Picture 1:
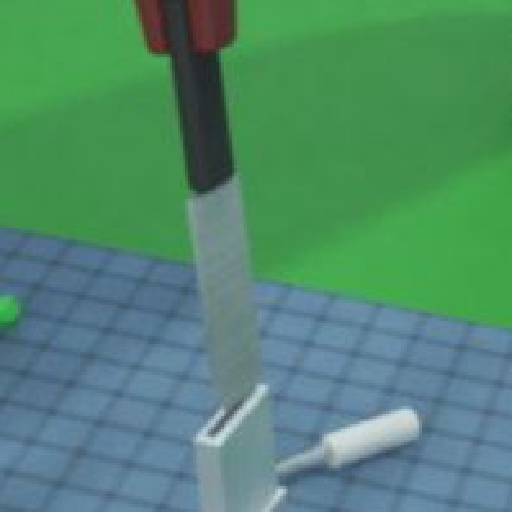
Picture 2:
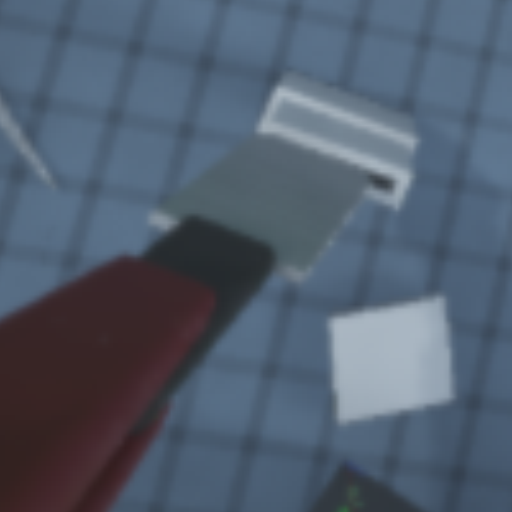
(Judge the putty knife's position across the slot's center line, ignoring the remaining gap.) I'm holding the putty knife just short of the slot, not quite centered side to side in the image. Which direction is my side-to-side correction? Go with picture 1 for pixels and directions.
Leftward.
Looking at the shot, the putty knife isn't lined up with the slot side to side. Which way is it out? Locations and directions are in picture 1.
Right
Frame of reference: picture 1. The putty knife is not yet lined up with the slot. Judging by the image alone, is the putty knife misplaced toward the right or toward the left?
Toward the right
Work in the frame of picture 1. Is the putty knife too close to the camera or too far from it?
Too far
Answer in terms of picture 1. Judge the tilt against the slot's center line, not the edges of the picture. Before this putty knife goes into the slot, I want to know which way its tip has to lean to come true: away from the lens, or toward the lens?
Away from the lens
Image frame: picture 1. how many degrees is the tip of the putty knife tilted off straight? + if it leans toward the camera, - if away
+12°
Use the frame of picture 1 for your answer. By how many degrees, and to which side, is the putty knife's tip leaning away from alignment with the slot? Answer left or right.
2 degrees, right
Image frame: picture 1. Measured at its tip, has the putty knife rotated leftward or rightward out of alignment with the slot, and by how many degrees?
Rightward, 2°
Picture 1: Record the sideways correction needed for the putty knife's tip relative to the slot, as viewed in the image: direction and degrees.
Left, 2°
